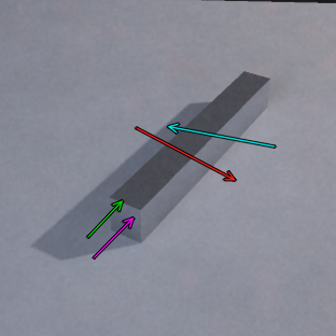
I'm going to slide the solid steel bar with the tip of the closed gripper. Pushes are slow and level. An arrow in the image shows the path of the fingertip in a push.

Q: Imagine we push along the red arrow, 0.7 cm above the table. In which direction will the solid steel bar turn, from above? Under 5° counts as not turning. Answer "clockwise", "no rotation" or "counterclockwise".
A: counterclockwise
